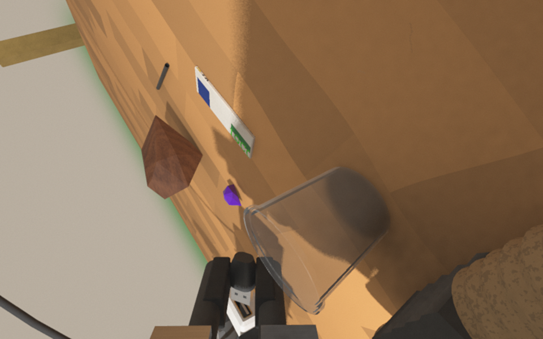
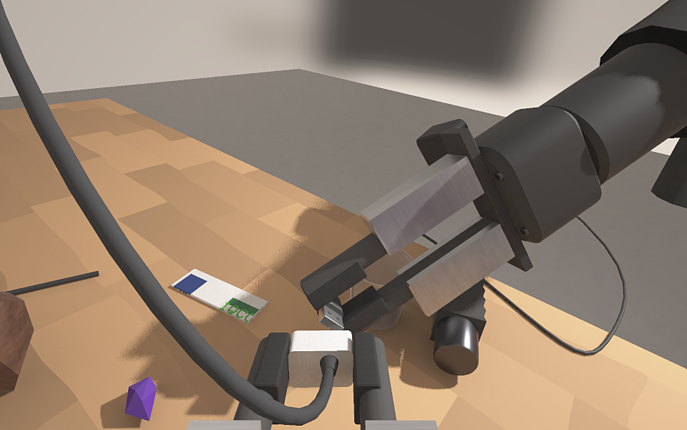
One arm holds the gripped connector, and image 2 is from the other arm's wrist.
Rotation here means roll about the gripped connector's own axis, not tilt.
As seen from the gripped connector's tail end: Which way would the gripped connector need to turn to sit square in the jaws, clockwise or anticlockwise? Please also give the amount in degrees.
21 deg anticlockwise

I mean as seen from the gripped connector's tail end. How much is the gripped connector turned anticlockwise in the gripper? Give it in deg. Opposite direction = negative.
-21

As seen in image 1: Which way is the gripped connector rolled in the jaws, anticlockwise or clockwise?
clockwise

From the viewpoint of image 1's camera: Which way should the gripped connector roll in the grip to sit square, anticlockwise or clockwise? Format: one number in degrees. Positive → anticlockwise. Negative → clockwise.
21
